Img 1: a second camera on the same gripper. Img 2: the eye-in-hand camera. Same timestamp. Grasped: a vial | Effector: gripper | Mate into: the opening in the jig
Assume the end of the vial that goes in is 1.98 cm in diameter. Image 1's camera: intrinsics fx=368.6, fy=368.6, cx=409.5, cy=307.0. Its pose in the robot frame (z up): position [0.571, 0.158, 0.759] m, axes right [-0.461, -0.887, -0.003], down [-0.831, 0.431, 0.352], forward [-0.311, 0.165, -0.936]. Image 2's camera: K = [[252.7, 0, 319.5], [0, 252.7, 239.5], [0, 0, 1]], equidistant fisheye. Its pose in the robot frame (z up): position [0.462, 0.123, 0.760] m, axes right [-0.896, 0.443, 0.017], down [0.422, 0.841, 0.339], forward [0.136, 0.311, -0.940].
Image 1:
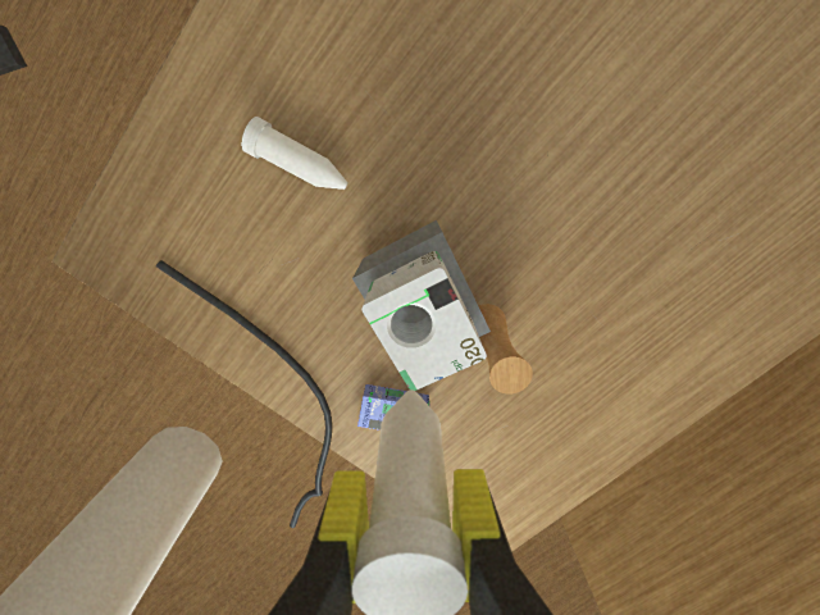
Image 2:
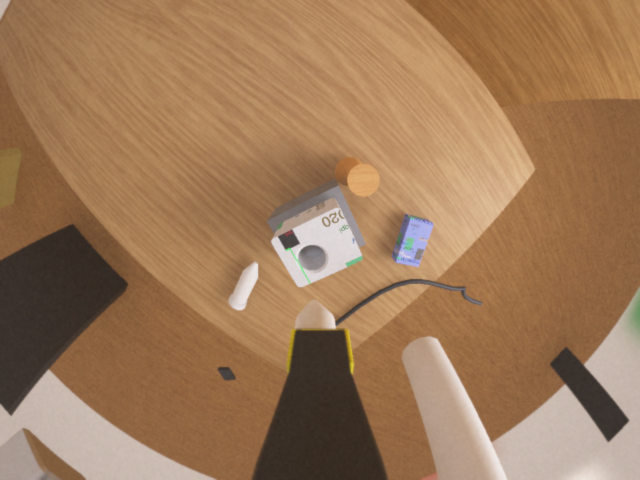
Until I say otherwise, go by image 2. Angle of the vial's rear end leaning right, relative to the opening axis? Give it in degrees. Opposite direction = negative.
1
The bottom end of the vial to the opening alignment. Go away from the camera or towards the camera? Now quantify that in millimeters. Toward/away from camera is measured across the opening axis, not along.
0 mm
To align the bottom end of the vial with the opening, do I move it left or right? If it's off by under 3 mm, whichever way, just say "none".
none
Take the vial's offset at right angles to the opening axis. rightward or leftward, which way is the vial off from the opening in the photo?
rightward
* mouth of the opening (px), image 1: (411, 325)
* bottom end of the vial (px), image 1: (411, 395)
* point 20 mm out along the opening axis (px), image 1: (411, 342)
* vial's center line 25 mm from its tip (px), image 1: (410, 442)
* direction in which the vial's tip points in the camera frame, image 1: [0.01, -0.38, 0.93]
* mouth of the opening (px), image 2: (311, 259)
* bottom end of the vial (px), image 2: (314, 303)
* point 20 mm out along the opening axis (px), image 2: (311, 270)
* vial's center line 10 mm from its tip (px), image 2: (314, 313)
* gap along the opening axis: 61 mm
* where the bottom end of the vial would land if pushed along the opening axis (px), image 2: (314, 259)
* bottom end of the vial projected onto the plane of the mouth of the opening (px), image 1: (411, 329)
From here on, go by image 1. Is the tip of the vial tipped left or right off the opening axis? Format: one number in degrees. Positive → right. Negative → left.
0
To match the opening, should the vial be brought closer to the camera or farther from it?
Closer
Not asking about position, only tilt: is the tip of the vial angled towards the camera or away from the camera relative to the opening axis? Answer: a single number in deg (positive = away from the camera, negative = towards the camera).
-1
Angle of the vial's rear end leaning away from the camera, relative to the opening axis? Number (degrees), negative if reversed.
1
